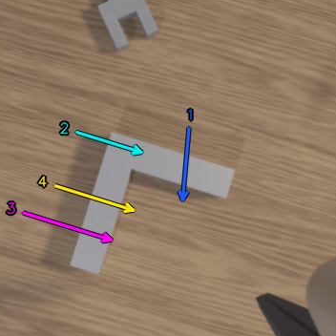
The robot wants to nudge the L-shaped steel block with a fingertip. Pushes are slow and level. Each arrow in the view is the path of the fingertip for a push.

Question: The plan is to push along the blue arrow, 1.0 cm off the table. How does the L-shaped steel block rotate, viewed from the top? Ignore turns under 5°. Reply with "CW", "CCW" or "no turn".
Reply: CW

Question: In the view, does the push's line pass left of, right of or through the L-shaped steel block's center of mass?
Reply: Right of it

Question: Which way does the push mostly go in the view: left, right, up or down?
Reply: down
